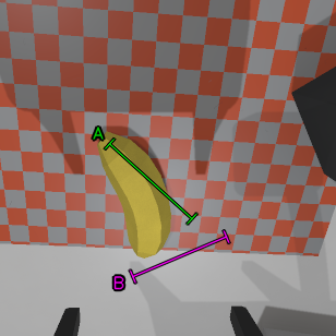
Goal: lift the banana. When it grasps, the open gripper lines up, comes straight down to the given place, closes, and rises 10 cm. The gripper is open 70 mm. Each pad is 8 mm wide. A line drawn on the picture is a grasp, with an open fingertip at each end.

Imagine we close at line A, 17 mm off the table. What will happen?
It slips out of the fingers as they lift.
